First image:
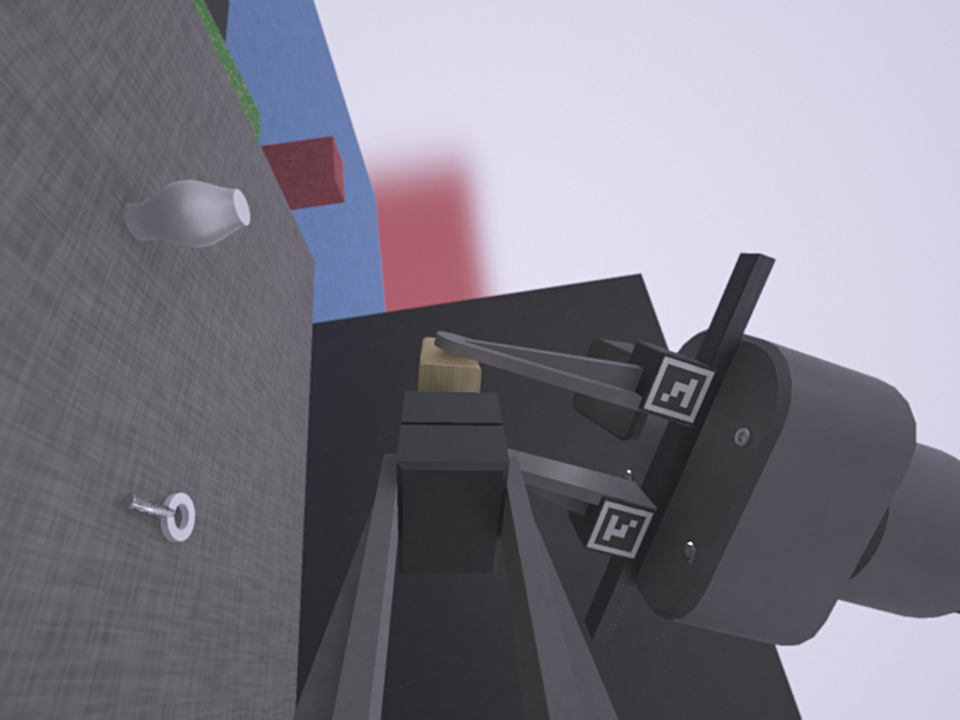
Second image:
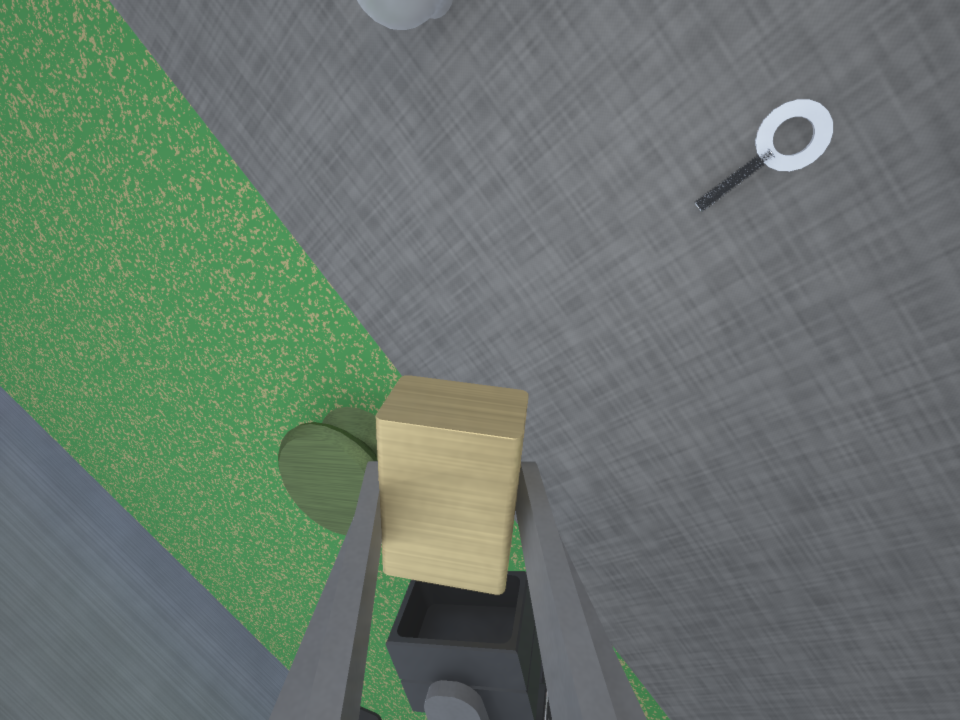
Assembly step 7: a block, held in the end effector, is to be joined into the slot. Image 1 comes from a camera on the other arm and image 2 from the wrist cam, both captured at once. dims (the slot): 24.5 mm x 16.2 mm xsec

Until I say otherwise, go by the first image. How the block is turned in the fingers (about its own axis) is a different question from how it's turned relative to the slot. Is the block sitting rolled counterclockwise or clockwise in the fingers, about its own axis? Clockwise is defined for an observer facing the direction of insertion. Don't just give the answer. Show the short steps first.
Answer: Across its leading end, its midline runs from (416, 409) to (477, 412)
Square in the fingers, that would run from (417, 402) to (476, 419)
So it's rolled about 13° clockwise
Final answer: Clockwise

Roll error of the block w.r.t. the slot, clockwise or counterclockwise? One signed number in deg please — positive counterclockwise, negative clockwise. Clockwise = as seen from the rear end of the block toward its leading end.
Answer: 3

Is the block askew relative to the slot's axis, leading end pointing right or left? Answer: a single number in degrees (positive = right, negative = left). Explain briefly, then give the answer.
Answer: Leading end at (447, 410)
30 mm back along its center line: (444, 379)
If it were straight, that would be at (446, 356)
The difference has a component of 1.8 px left
At about 3.25 px/mm, that's 1.8 / 3.25 = 0.6 mm
Its rear end leans asin(0.6 / 30) = 1° that way, so its leading end points right
Final answer: 1

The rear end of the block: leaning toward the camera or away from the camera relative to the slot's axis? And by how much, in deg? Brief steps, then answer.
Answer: Leading end at (447, 410)
30 mm back along its center line: (444, 379)
If it were straight, that would be at (446, 356)
The difference has a component of 21.5 px away from the camera
At about 2.85 px/mm, that's 21.5 / 2.85 = 7.5 mm
Its rear end leans asin(7.5 / 30) = 14° that way, so its leading end points toward the camera
Final answer: 14° away

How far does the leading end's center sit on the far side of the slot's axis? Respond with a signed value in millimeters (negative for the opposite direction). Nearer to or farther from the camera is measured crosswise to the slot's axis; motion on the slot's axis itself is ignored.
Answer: 1.2
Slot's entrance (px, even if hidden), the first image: (449, 443)
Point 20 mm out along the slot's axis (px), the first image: (447, 396)
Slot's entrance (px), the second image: (460, 604)
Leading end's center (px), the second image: (450, 553)
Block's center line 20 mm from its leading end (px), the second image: (453, 474)
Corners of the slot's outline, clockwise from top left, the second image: (418, 572), (521, 575), (510, 644), (394, 636)
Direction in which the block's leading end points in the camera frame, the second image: [-0.06, 0.89, 0.45]
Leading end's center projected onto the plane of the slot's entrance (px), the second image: (465, 604)
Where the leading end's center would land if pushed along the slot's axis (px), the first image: (448, 447)

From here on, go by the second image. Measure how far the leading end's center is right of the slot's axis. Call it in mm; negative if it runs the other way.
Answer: 1.1

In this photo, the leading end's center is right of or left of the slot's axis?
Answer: Right
